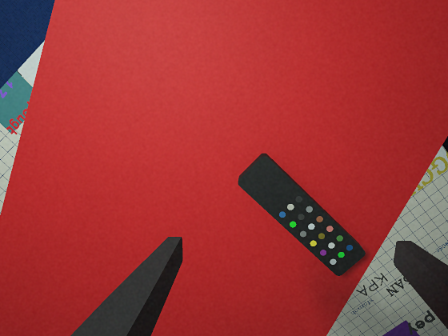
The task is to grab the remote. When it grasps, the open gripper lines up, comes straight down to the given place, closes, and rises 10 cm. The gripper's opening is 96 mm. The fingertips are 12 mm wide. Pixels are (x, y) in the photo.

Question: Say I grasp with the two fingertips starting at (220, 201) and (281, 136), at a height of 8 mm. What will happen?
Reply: It's held firmly, and lifts cleanly.
